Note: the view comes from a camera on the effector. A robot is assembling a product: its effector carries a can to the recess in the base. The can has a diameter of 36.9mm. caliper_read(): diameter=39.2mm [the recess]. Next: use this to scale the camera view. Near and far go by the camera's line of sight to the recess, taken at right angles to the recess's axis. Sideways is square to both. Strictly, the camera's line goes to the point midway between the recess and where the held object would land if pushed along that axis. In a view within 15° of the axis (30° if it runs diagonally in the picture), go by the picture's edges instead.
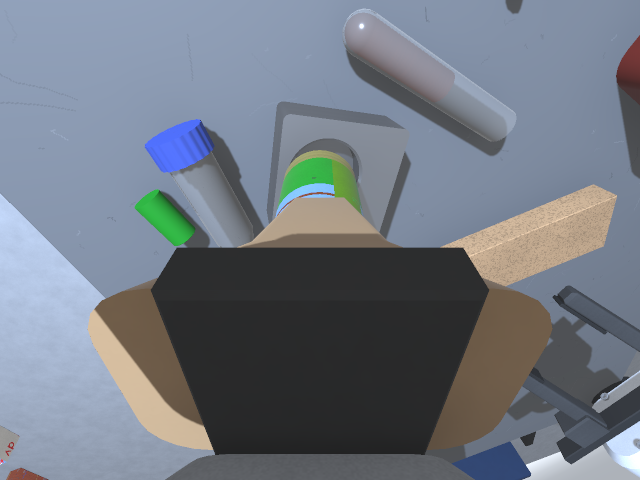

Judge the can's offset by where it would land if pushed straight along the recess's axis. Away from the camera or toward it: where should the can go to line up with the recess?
Away from it
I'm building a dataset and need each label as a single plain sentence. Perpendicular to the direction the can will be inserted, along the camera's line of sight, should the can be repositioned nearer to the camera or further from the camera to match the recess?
It should be repositioned further from the camera.
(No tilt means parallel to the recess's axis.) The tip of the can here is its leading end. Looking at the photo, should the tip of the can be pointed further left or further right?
It should be pointed further left.
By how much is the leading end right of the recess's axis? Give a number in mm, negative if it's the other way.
-4.3
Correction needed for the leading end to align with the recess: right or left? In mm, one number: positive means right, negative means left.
4.3
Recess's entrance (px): (325, 177)
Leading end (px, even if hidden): (319, 183)
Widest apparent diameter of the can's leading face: 64 px
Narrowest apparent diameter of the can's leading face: 58 px
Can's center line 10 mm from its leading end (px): (319, 192)
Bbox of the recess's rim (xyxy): [289, 140, 359, 208]
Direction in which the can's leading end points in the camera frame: [0.00, -0.56, 0.83]
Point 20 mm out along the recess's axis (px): (334, 193)
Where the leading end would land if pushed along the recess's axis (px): (316, 177)
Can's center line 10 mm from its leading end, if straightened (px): (324, 192)
